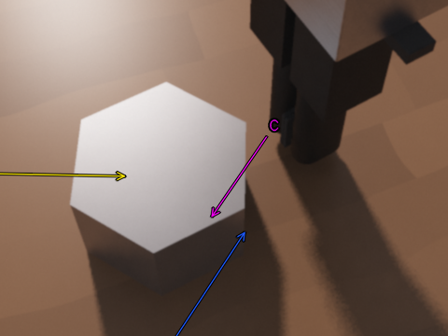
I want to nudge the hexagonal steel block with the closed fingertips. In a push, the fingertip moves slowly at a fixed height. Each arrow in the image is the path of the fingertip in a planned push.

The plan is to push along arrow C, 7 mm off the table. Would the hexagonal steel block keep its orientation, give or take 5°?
No
